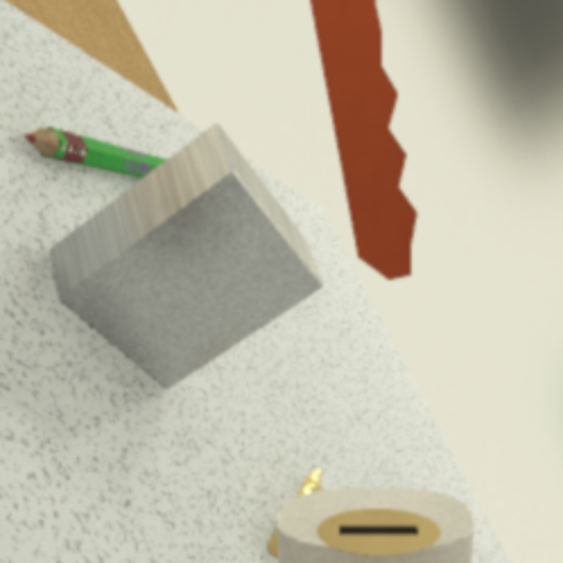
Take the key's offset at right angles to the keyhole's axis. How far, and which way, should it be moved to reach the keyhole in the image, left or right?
2 mm left
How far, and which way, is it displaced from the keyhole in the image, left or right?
2 mm right
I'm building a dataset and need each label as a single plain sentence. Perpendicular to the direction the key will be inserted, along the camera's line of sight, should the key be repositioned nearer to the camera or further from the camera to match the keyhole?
It should be repositioned nearer to the camera.
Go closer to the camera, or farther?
Closer.
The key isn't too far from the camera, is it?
Yes, it is.
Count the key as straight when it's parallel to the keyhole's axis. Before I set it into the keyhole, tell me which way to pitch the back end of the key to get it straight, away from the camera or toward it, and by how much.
Toward the camera by 11°
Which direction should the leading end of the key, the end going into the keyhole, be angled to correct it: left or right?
left
